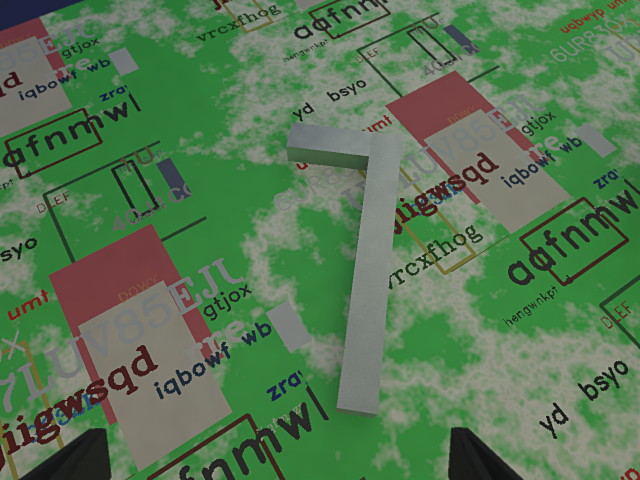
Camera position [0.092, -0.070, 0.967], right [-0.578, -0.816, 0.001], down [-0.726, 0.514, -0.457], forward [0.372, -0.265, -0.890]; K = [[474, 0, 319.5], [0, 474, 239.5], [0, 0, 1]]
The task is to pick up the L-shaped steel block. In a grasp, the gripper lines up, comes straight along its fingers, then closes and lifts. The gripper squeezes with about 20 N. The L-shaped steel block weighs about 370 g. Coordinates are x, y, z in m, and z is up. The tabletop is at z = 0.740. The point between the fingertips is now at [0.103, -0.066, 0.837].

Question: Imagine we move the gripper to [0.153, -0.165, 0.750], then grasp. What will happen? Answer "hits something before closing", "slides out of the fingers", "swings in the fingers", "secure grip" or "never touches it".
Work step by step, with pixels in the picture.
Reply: Open fingertips: [319, 252] and [486, 252]
Their height above the table: 0.010 m
Way in: clear.
The fingers overlap it by 0.011 m from their tips.
Width at the pads: 0.017 m
Once gripped, the pads press on it head-on.
Weight: about 370 g
Center of mass: [361, 229]
The pads can hold that.
Answer: secure grip
